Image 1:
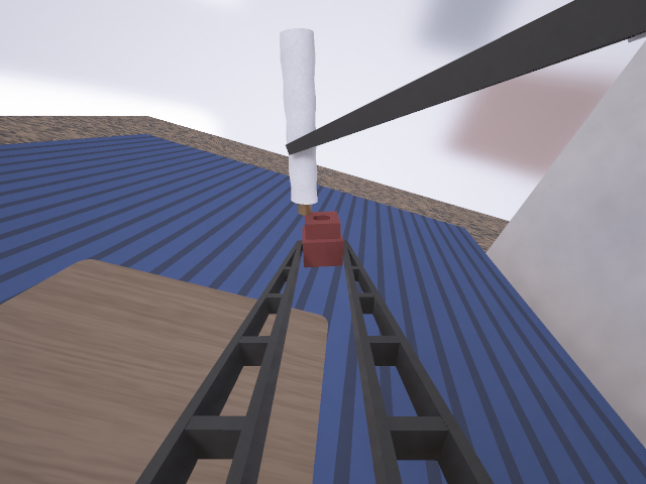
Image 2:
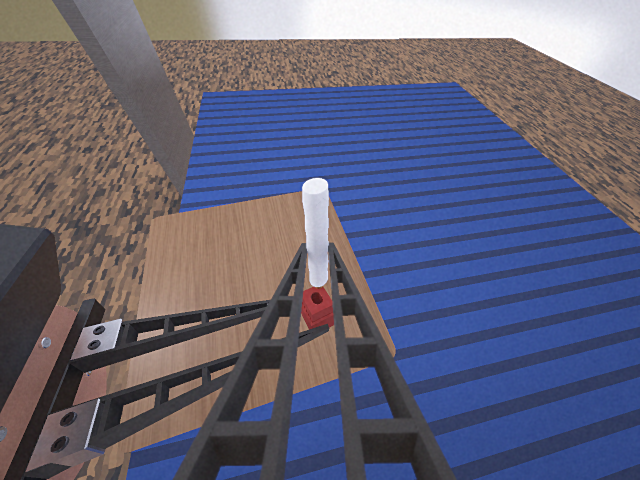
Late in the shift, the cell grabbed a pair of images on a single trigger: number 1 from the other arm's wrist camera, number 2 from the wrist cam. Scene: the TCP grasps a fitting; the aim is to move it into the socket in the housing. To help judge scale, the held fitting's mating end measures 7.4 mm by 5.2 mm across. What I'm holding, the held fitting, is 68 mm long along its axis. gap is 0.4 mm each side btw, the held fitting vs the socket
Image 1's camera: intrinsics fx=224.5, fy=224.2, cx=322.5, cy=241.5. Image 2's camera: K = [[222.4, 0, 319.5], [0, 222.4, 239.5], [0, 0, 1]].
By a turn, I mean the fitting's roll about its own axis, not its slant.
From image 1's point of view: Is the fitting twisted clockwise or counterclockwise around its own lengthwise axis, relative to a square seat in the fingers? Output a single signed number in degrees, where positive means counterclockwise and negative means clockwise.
-15
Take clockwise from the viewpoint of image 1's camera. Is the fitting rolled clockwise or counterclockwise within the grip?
Clockwise
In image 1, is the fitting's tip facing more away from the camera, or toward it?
Away
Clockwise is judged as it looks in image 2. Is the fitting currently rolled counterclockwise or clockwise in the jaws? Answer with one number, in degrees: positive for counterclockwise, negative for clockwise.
-15
